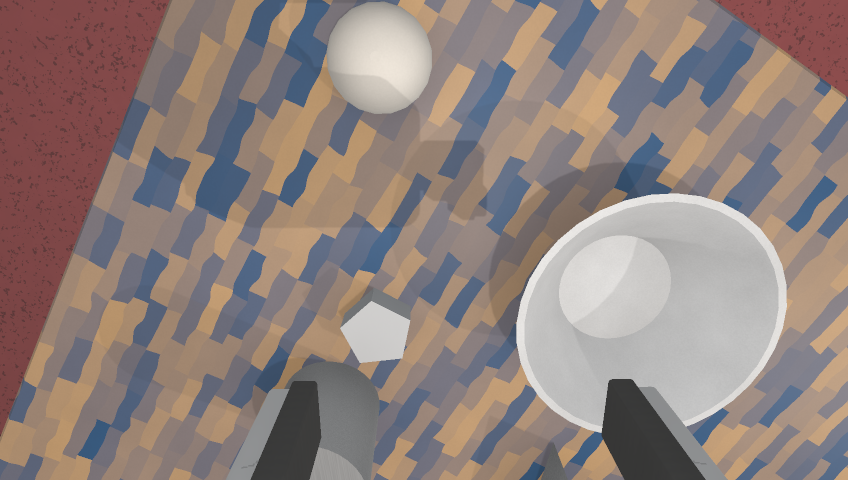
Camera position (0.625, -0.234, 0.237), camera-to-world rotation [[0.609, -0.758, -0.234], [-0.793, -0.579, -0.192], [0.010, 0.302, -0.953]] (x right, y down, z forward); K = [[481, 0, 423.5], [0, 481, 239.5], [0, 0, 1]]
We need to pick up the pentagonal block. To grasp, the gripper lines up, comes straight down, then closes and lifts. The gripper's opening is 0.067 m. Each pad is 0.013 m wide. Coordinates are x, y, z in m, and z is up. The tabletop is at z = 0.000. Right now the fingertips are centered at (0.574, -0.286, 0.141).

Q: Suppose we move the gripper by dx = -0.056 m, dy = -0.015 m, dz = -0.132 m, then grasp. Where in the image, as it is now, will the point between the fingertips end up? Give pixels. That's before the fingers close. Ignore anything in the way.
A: (395, 335)

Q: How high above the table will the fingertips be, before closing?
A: 0.009 m

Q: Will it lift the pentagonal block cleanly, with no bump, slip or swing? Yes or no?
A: Yes

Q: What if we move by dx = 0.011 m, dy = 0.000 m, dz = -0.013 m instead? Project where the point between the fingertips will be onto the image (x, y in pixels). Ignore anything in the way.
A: (484, 346)

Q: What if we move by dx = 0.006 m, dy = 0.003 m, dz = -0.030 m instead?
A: (458, 322)

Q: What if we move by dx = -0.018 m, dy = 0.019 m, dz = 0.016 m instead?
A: (340, 469)

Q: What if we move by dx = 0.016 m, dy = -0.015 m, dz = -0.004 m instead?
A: (551, 384)
